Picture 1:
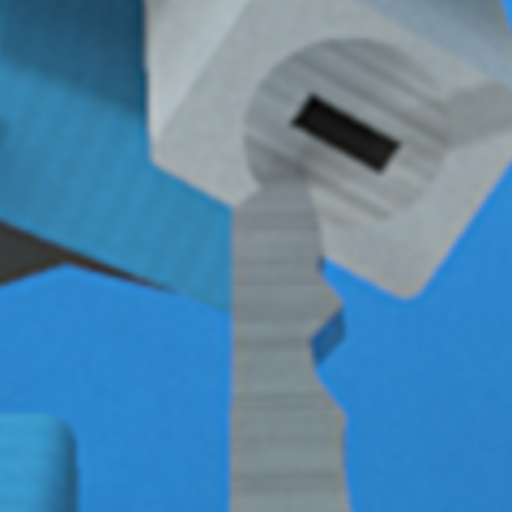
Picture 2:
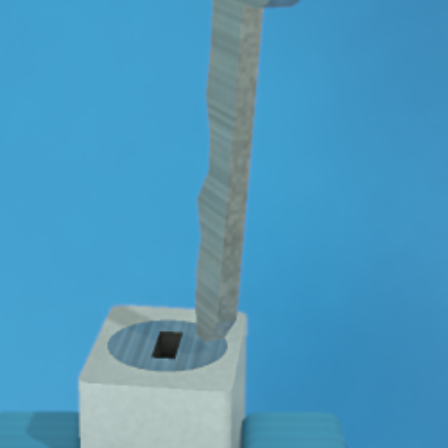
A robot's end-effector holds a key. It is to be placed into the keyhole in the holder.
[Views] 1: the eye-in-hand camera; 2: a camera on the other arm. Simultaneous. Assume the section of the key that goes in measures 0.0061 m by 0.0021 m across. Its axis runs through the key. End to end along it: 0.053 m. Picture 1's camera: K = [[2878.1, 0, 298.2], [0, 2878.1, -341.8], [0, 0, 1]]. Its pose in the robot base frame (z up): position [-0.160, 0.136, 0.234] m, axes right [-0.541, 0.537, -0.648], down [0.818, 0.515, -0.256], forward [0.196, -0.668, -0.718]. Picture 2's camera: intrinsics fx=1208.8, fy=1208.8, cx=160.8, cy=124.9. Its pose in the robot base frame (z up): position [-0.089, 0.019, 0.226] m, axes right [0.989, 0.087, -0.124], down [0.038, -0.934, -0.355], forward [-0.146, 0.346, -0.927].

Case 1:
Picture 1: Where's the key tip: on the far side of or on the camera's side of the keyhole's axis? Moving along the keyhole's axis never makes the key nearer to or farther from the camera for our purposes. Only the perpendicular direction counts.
Far side

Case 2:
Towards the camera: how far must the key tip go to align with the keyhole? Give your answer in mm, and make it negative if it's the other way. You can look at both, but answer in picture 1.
+2.4
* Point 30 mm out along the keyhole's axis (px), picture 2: [167, 51]
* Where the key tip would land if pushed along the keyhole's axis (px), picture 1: [285, 182]
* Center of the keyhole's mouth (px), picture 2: [167, 345]
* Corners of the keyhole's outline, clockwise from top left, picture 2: [160, 331], [183, 332], [175, 359], [150, 358]

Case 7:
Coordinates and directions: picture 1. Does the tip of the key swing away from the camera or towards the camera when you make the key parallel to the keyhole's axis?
Away

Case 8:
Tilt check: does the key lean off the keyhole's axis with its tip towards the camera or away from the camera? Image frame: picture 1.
Towards
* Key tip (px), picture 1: [286, 196]
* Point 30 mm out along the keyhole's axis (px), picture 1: [395, 402]
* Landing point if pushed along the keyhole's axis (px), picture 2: [209, 353]
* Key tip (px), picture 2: [210, 336]

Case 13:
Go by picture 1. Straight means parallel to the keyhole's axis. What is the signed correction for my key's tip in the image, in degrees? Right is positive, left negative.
-3°

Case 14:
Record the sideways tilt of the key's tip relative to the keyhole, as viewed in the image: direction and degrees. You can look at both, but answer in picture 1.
Right, 3°
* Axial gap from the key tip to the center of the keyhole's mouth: 1.9 mm
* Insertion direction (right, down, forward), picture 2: [0.00, 0.97, 0.25]

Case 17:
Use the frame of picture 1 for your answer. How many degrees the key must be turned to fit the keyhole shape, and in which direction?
33° clockwise

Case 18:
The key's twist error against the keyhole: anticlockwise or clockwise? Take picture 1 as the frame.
The twist error is anticlockwise.
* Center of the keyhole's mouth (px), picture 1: [346, 133]
